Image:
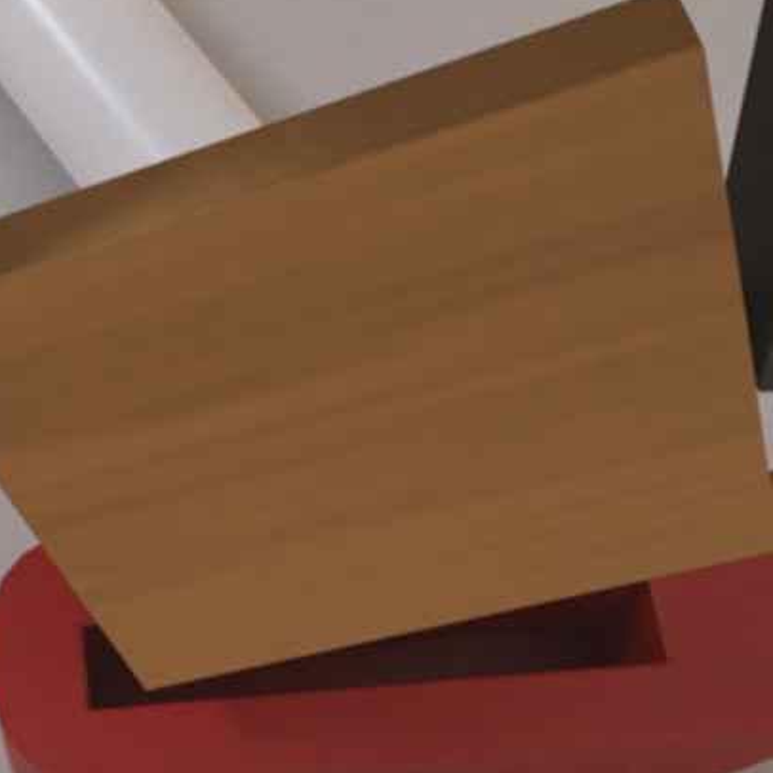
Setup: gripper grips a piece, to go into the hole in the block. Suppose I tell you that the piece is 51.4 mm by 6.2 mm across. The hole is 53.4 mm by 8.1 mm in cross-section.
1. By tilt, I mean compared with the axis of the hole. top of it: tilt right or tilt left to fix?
right
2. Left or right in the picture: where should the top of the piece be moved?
Right
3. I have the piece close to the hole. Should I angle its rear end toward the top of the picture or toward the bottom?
Bottom
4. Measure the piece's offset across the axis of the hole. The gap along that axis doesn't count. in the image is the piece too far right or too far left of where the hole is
too far right
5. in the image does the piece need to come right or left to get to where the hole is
left
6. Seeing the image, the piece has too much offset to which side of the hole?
The right
